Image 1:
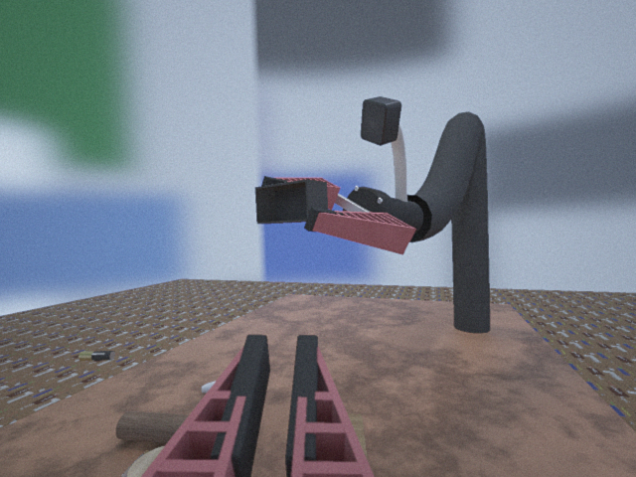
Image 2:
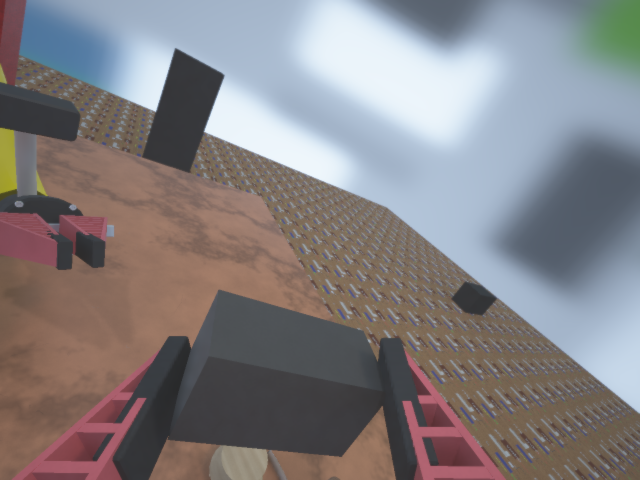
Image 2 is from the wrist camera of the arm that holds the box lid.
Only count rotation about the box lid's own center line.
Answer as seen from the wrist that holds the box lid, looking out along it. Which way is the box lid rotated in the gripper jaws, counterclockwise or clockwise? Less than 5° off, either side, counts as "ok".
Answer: Clockwise
